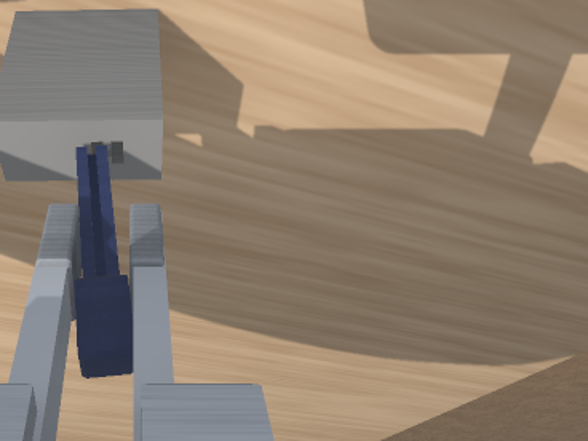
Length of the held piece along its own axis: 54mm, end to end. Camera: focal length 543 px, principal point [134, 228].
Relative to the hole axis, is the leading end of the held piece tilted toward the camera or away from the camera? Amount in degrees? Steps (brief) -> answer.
If it were straight, the held piece would be seen about 45° from end-on
It's seen about 44° from end-on
Its tail end leans 45 - 44 = 1° toward the camera, so its leading end points away from the camera
Final answer: away, 1°

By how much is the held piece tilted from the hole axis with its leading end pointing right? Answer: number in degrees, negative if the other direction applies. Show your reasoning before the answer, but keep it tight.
Leading end at [92, 156]
50 mm back along its center line: [106, 345]
If it were straight, that would be at [78, 346]
The difference has a component of 27.6 px right
At about 5.39 px/mm, that's 27.6 / 5.39 = 5.1 mm
Its tail end leans asin(5.1 / 50) = 6° that way, so its leading end points left
Final answer: -6
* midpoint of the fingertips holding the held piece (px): [105, 233]
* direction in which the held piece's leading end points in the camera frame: [-0.10, -0.78, 0.61]
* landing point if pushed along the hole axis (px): [92, 151]
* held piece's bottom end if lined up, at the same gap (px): [107, 158]
